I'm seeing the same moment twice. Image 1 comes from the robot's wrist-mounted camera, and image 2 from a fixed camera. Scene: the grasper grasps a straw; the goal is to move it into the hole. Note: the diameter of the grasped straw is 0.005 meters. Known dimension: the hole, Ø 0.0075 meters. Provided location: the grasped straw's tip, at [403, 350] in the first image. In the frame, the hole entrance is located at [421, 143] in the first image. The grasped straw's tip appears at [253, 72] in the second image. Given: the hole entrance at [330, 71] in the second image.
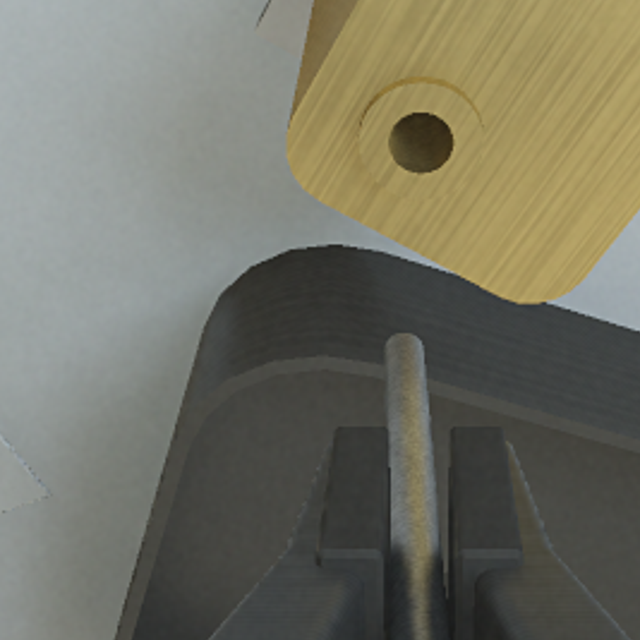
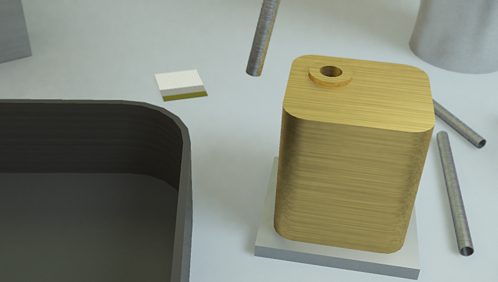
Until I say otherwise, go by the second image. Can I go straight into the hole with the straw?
No. Swing the straw's tail end 10 degrees to the left and 3 degrees nearer to the camera, pivoting on its tip. Shift the straw 25 mm to the right and 10 mm further from the camera. Then slide it straight in.
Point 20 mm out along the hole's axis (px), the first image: [421, 227]
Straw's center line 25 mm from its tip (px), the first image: [408, 442]
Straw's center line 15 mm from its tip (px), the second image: [264, 29]
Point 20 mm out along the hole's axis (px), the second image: [338, 14]
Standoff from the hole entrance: 3 mm
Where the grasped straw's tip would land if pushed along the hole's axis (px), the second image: [252, 81]
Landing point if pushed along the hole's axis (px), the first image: [404, 337]
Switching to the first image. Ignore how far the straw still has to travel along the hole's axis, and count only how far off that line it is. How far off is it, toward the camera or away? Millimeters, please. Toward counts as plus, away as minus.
-27 mm
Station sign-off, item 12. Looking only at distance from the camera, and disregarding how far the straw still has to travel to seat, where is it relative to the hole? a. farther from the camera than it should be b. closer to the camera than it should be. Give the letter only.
a
